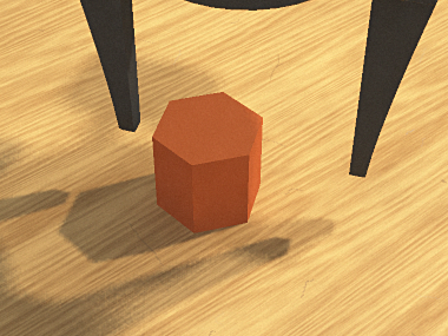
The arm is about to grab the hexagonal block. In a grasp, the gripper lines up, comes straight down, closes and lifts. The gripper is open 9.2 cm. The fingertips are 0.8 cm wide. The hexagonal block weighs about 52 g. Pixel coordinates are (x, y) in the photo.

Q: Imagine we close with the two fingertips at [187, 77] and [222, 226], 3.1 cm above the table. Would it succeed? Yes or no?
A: Yes
